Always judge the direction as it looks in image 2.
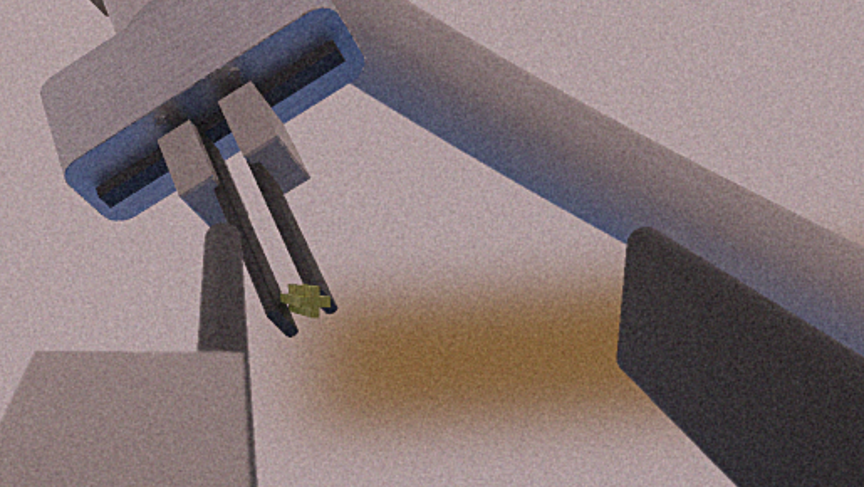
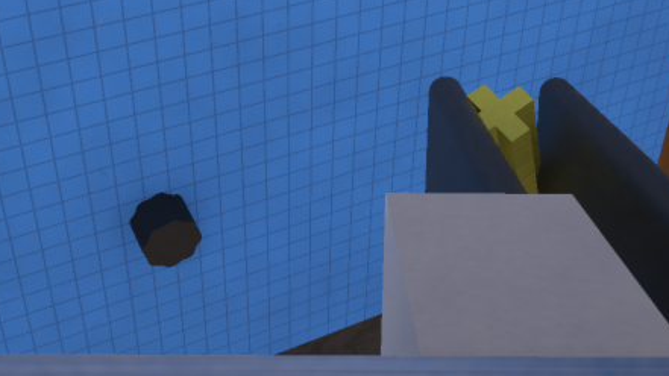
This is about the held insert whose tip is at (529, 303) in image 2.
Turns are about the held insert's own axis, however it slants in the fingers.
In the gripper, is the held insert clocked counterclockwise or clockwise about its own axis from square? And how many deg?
31° counterclockwise
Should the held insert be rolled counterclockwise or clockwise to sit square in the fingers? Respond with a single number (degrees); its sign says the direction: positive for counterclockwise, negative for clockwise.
-31
